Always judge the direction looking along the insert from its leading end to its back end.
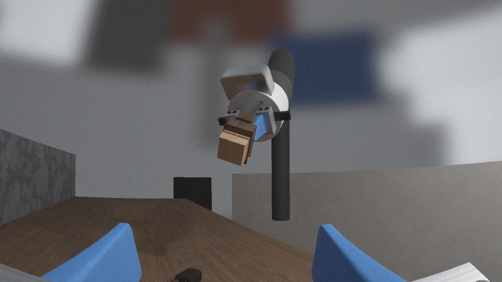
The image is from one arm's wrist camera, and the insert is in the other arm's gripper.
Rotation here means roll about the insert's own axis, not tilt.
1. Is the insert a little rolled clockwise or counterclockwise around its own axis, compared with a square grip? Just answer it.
clockwise
